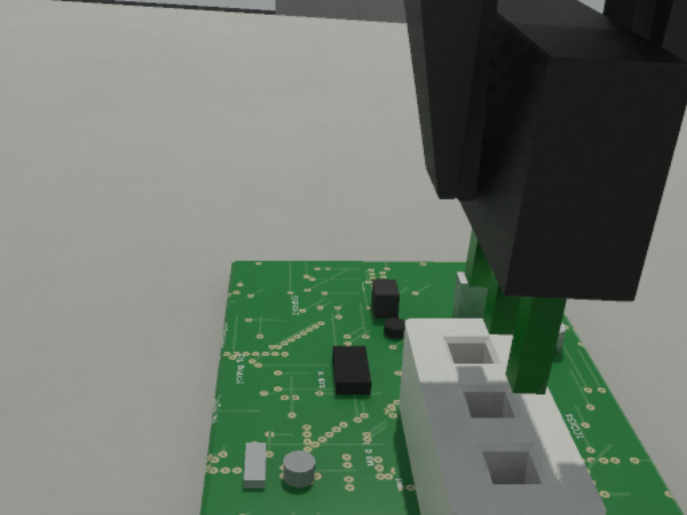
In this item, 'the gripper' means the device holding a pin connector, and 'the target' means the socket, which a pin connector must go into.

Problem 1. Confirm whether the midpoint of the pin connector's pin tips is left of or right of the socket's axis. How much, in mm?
right, 0.1 mm

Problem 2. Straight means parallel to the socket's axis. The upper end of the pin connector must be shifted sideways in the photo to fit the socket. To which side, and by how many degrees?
Left, 3°

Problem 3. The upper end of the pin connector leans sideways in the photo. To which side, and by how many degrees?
Right, 3°

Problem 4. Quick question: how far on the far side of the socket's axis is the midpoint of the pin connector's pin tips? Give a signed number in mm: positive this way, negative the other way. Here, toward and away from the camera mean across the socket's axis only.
0.3

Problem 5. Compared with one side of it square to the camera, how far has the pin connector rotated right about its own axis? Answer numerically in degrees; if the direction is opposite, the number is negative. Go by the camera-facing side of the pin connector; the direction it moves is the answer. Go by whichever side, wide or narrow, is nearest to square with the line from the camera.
19

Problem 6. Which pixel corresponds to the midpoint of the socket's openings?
x=489, y=400

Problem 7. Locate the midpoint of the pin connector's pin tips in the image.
x=499, y=327

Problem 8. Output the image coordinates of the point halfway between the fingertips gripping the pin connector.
x=528, y=188

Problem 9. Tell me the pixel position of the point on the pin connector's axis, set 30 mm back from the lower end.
x=543, y=98

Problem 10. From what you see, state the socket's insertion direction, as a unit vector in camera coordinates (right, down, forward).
[0.00, 0.91, 0.41]

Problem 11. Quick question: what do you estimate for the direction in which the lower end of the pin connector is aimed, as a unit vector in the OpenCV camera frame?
[-0.06, 0.91, 0.42]

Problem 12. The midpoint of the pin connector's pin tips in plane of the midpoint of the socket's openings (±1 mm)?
no

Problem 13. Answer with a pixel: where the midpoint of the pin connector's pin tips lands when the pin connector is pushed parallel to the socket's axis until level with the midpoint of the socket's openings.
x=490, y=399

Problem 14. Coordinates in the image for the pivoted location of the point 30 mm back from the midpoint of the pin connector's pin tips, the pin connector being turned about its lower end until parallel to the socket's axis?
x=529, y=97

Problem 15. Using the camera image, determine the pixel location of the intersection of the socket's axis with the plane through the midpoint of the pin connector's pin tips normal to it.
x=498, y=328
